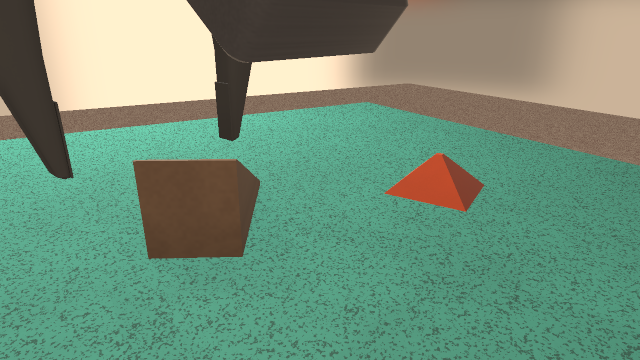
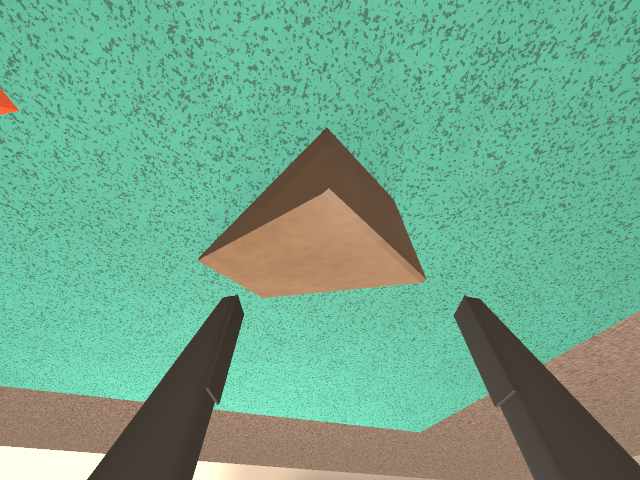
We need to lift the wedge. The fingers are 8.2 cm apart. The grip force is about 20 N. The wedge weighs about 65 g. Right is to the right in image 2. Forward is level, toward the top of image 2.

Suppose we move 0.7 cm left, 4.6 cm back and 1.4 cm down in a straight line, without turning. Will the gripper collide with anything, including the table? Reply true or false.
false
